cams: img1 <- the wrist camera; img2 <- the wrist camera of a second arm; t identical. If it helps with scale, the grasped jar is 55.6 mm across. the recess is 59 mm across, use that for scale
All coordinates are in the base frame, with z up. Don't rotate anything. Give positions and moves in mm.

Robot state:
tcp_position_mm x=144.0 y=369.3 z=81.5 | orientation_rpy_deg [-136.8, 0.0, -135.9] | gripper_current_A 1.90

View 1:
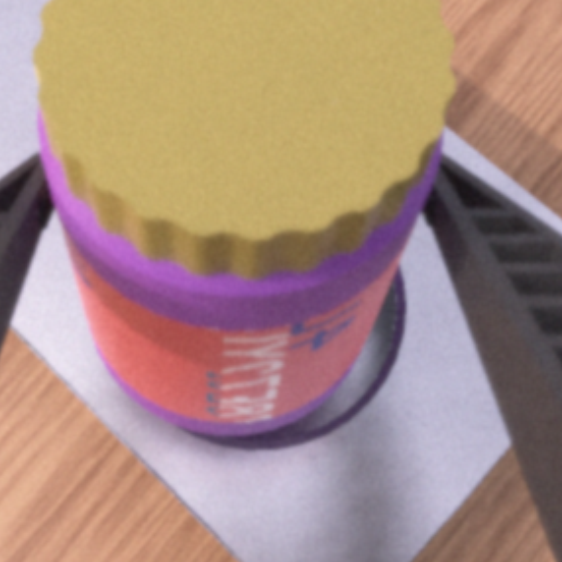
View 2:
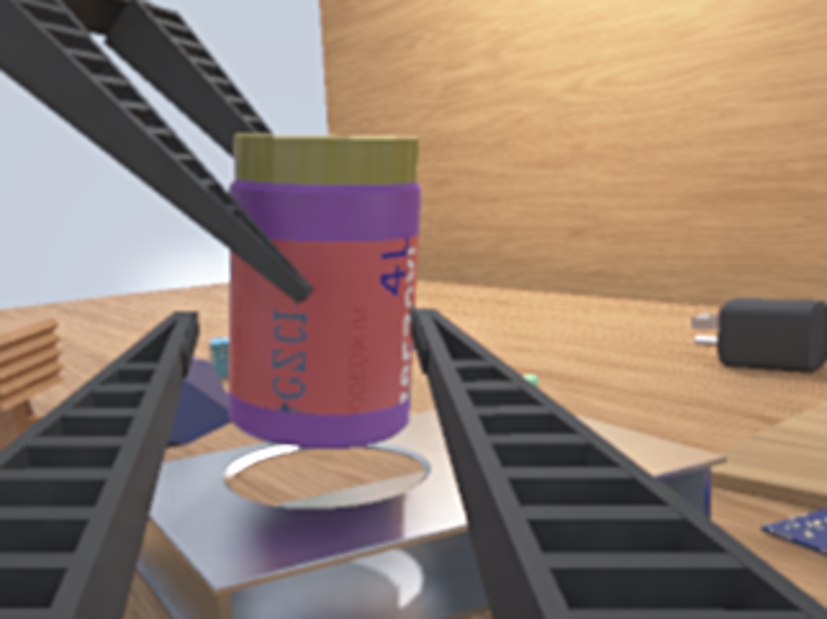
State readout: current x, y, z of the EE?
x=144.0 y=369.3 z=81.5
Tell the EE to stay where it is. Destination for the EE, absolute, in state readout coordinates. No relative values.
x=144.0 y=369.3 z=81.5
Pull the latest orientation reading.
[-136.8, 0.0, -135.9]
